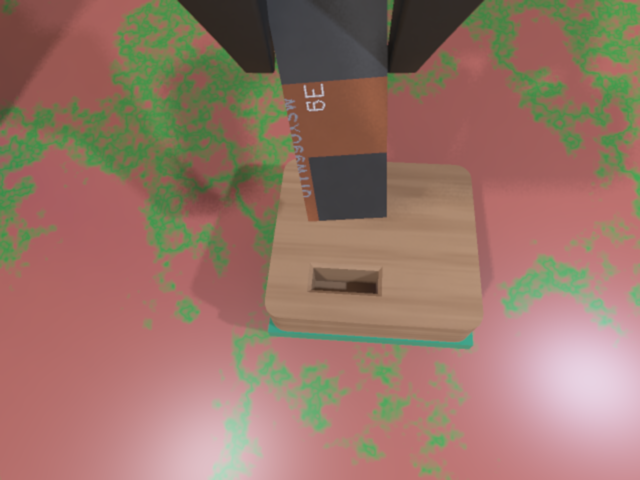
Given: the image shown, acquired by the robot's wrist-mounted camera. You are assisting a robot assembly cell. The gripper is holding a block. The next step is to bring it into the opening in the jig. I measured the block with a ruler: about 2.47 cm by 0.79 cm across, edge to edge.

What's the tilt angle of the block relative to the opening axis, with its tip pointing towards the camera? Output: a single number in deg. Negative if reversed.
14
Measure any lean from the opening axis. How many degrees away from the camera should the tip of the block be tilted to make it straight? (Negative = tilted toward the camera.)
14°
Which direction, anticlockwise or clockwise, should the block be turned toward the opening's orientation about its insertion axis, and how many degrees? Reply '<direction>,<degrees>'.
clockwise,4
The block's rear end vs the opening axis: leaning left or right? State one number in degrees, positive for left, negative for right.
4
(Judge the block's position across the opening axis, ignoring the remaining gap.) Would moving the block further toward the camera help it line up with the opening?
Yes
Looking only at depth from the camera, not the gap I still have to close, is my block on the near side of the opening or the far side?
It's on the far side.
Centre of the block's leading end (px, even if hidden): (347, 211)
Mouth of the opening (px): (345, 279)
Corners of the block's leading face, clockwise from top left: (311, 206), (383, 202), (385, 217), (310, 221)
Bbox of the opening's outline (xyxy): [310, 265, 378, 292]
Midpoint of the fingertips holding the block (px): (330, 65)
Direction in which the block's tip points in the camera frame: [0.10, 0.66, 0.75]
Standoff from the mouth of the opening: 42.3 mm
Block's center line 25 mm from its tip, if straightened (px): (348, 164)
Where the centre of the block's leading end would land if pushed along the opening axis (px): (346, 264)
